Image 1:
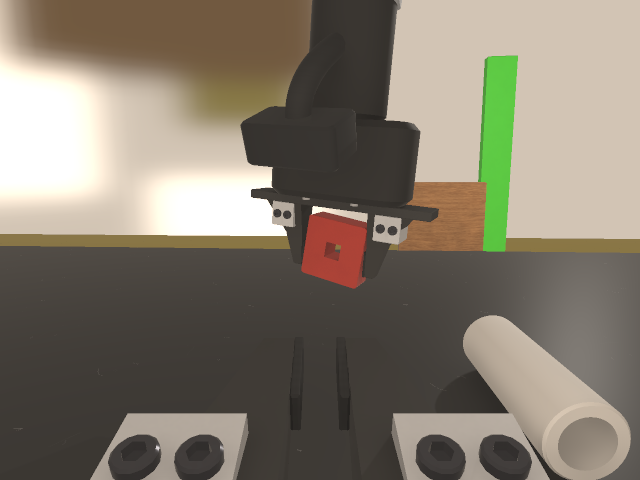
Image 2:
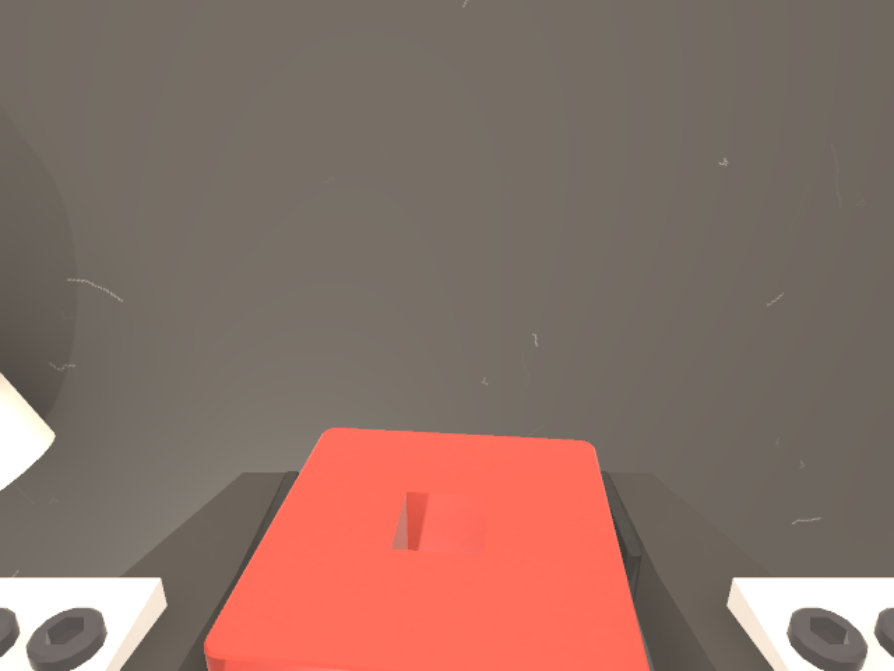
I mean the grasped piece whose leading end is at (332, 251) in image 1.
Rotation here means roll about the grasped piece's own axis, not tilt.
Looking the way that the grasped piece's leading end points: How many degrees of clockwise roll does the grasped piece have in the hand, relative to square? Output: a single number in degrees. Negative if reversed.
-6

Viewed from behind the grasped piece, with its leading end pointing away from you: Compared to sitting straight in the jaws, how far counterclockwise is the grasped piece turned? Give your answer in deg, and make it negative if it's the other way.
6

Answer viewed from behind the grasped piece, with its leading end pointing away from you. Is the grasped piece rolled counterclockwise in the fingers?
Yes

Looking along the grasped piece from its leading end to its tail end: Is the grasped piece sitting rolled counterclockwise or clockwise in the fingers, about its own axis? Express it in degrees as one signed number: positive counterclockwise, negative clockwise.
-6
